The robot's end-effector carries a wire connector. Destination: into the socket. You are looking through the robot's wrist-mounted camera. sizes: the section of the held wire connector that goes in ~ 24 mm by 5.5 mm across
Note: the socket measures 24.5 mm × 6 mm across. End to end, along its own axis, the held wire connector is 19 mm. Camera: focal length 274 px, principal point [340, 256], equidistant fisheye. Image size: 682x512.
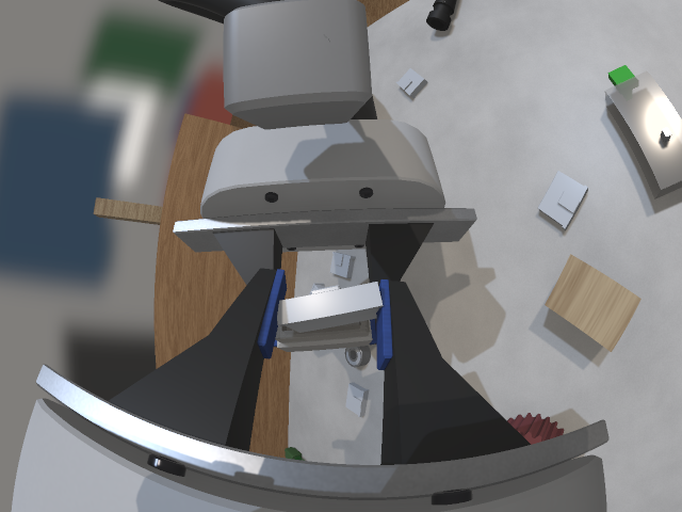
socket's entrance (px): [320, 318]
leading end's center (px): [336, 317]
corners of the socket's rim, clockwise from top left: [281, 312], [358, 305], [361, 324], [282, 331]
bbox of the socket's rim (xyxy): [281, 305, 361, 331]
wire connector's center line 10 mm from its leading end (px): [332, 311]
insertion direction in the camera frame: [0.01, 0.42, 0.91]

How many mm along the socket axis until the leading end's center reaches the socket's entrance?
Can't tell exactly from nearly end-on: roughly 0 to 4 mm. A side view would help.
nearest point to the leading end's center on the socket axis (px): [320, 317]
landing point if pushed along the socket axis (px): [336, 318]

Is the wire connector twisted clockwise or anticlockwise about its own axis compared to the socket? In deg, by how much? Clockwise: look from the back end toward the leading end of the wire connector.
anticlockwise, 4.6°

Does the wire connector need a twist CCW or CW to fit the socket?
It needs a 4.6° twist CW.

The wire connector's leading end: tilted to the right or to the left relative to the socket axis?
right

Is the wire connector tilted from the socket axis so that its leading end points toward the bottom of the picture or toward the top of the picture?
up

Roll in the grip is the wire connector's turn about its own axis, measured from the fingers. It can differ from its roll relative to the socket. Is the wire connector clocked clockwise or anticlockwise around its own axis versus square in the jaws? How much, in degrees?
anticlockwise, 15.0°
